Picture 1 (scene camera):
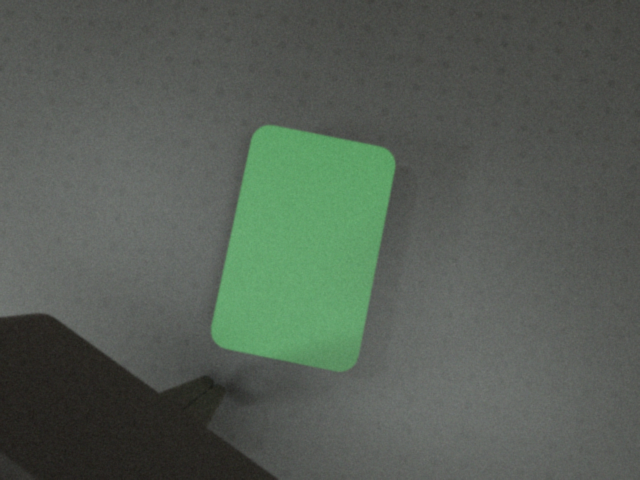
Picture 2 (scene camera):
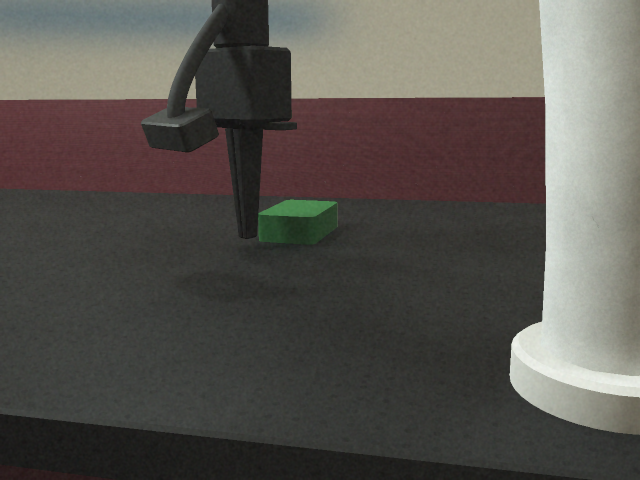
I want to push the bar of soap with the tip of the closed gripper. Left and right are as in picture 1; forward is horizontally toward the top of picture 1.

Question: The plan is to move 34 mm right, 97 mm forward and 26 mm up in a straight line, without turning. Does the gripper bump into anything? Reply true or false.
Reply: true
